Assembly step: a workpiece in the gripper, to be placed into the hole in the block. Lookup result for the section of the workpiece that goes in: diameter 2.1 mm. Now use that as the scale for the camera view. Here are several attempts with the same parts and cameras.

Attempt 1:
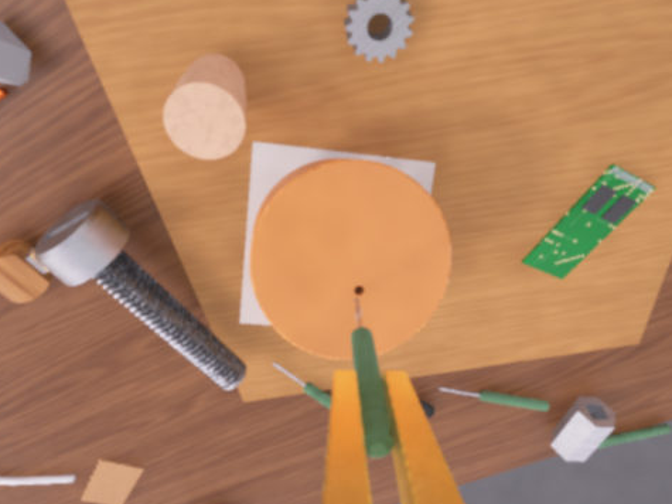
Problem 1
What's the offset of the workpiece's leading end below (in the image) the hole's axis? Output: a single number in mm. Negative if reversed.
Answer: 2.2
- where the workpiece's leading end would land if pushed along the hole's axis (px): [355, 296]
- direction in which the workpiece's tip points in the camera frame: [0.00, -0.33, 0.94]

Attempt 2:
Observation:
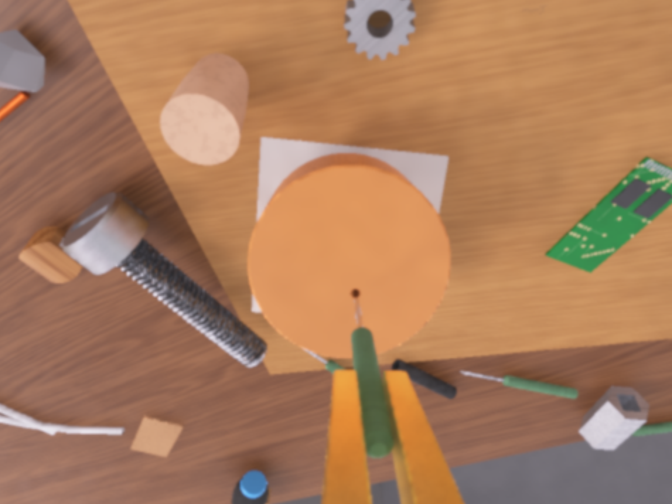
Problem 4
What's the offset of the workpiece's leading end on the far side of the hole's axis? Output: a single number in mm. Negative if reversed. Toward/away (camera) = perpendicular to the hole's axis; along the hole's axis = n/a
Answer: 0.0
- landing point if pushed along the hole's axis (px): [355, 293]
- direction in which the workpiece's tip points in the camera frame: [0.00, -0.33, 0.94]
